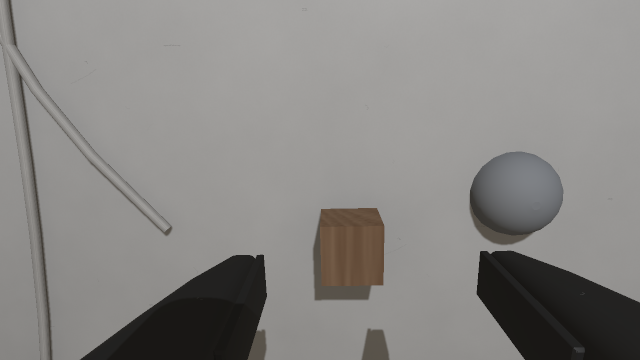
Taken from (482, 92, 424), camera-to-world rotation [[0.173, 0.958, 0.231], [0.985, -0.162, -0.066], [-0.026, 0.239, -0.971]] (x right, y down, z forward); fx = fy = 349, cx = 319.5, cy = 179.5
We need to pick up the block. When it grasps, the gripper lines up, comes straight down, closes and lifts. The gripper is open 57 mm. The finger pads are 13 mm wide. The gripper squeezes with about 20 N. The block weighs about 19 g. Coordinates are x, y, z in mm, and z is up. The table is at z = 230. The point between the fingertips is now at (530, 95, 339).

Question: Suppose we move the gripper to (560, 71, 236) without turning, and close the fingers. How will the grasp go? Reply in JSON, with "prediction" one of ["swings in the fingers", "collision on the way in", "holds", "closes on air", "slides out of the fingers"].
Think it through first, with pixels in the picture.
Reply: Open fingertips: (267, 238) and (365, 236)
Their height above the table: 6 mm
Way in: a finger hits the block at (370, 263).
Answer: {"prediction": "collision on the way in"}
